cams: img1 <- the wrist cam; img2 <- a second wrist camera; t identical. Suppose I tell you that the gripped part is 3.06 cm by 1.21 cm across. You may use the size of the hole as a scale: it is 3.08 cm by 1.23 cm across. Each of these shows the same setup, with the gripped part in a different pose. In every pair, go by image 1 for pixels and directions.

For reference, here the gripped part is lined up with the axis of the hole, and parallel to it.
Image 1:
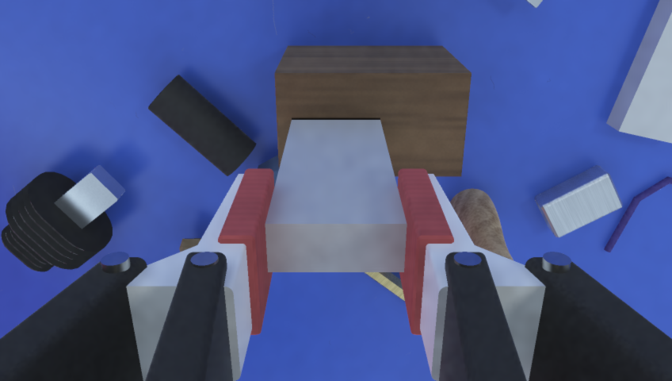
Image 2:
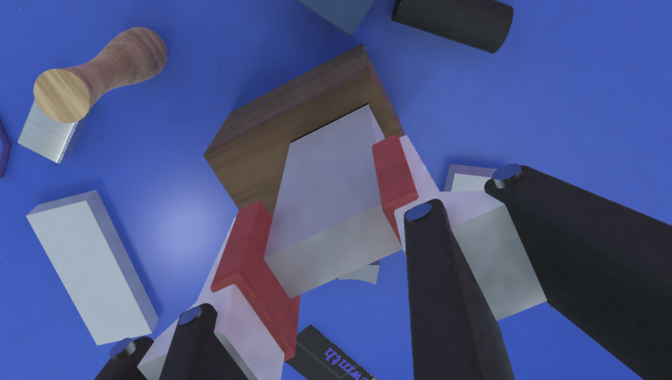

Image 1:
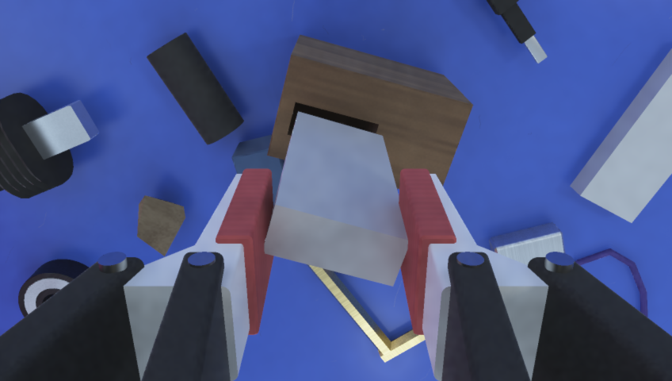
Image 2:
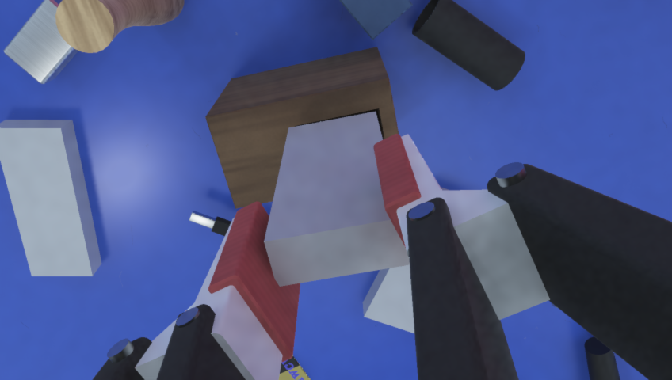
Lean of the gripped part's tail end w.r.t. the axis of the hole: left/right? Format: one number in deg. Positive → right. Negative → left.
0
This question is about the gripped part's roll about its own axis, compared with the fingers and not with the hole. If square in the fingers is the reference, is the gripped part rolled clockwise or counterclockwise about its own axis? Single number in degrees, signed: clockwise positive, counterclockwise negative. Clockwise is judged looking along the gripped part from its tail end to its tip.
17
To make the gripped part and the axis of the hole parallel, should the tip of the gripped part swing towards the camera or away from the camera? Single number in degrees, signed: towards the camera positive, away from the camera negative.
0
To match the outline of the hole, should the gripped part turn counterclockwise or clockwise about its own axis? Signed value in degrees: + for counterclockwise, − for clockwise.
1
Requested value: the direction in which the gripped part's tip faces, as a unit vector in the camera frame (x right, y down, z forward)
[0.00, -0.38, 0.92]

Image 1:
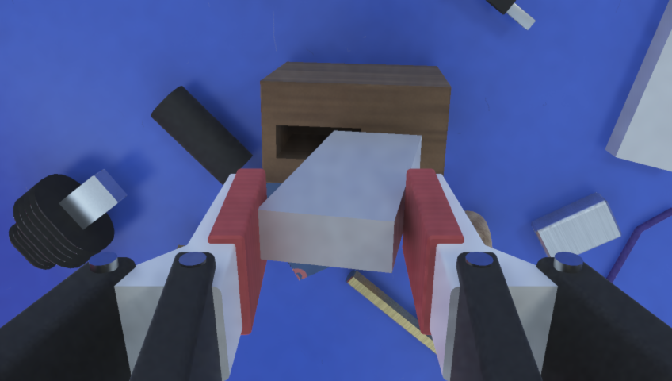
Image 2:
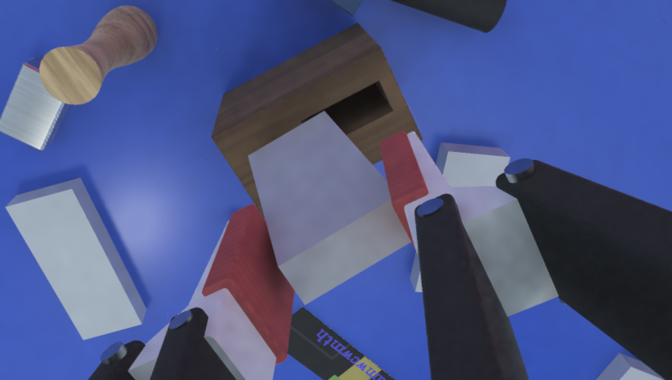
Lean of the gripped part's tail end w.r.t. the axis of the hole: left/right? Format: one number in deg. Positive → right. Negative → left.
-8
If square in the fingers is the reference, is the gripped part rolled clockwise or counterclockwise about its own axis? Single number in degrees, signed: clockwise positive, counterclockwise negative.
0
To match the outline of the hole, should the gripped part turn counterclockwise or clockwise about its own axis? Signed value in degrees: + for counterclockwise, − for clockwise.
-1
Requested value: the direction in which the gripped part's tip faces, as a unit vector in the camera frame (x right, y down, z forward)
[0.22, -0.32, 0.92]

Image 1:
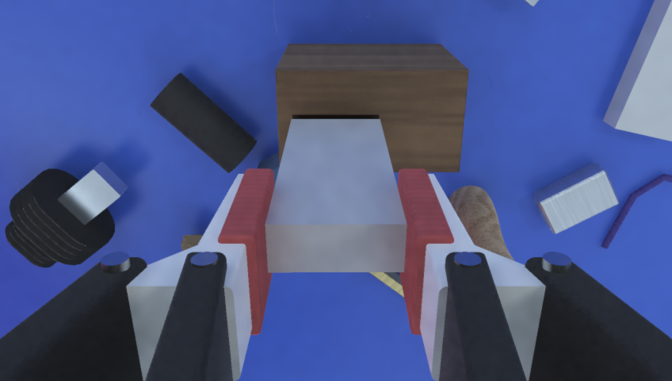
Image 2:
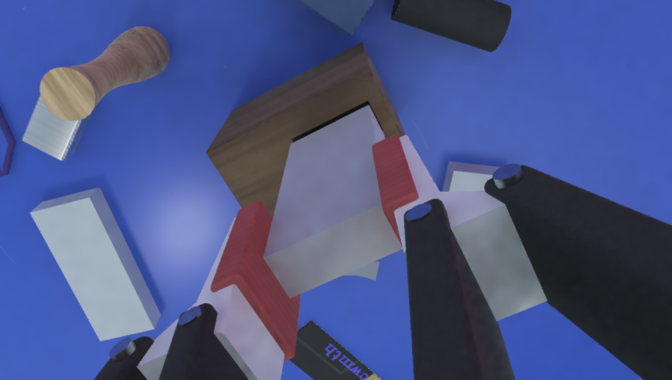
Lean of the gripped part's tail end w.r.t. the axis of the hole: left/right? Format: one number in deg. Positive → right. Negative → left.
0
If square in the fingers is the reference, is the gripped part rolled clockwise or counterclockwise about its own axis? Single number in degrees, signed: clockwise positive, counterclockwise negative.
0
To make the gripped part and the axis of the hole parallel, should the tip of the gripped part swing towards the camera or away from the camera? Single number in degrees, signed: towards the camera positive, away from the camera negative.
0
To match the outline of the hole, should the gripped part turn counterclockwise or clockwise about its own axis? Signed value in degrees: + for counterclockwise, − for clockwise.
0
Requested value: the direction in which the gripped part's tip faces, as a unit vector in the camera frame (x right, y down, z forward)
[0.00, -0.41, 0.91]

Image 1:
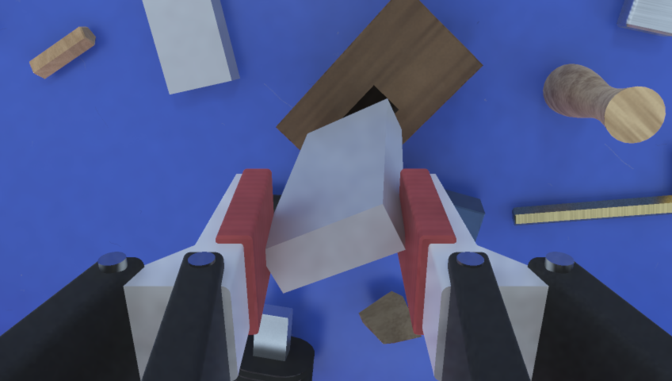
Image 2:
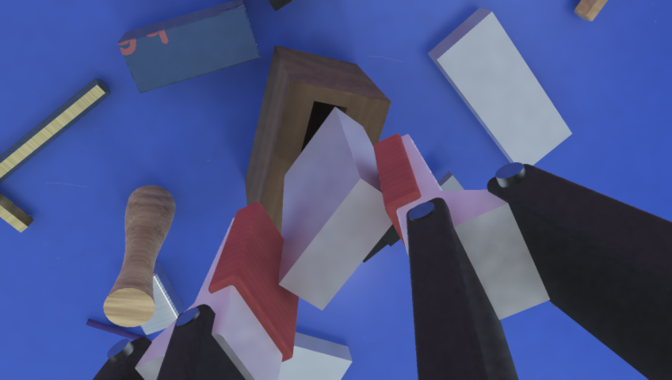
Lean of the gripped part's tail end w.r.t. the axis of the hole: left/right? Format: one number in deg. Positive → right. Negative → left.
3
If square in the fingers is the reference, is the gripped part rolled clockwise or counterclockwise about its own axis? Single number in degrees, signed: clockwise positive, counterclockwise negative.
-26
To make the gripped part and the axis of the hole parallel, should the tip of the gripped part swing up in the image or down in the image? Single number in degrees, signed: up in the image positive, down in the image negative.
-10
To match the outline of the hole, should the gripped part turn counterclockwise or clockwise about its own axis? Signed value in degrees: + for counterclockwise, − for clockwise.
22
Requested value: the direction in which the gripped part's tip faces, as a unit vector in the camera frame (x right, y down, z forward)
[0.10, -0.43, 0.90]
